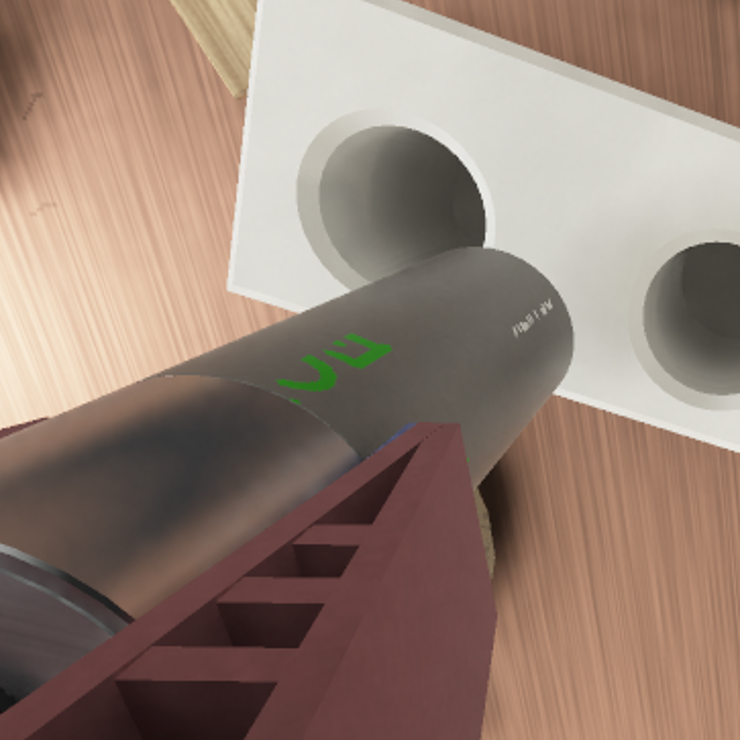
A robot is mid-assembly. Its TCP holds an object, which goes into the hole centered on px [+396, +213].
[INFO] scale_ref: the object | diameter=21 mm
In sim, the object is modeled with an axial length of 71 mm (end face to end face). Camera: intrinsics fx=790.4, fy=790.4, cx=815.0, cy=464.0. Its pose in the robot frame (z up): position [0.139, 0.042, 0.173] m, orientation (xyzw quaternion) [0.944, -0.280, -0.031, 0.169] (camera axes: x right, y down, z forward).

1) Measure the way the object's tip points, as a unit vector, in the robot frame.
[0.04, 0.07, -1.00]
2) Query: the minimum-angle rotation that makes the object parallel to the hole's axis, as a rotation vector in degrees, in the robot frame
[-4, 2, 0]
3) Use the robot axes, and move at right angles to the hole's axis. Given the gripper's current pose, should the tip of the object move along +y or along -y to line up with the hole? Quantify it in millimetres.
19.0 mm +y
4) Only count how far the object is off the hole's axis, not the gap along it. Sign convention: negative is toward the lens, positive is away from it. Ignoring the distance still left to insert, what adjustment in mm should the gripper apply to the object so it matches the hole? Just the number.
10.1
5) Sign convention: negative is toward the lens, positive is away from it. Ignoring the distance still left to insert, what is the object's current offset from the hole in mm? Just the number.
-10.1
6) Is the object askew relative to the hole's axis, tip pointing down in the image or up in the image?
up
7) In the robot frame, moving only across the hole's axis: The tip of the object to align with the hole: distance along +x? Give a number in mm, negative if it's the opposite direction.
-4.2
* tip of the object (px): (489, 331)
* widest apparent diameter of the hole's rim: 185 px
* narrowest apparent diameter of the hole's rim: 155 px
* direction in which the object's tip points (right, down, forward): [-0.04, -0.41, 0.91]
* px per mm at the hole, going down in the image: 8.4
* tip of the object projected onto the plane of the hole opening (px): (516, 318)
